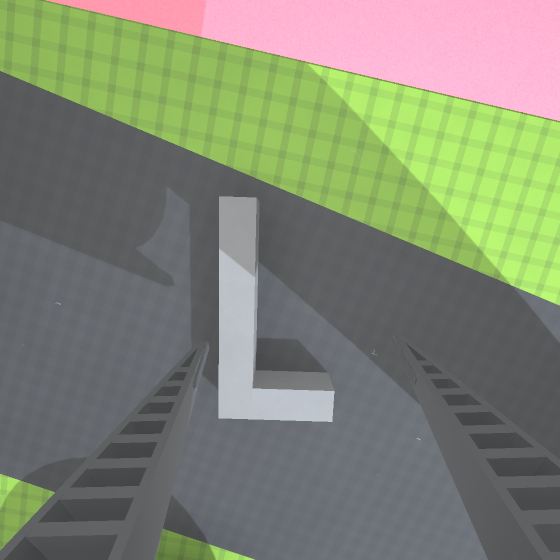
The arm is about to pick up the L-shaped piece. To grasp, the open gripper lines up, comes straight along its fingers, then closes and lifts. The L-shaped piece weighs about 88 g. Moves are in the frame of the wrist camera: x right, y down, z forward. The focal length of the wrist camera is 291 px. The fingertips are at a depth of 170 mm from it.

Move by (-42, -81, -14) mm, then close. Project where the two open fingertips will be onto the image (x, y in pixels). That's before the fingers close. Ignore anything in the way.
(124, 199) and (323, 193)

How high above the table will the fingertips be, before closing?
32 mm

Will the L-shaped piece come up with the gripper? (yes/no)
no
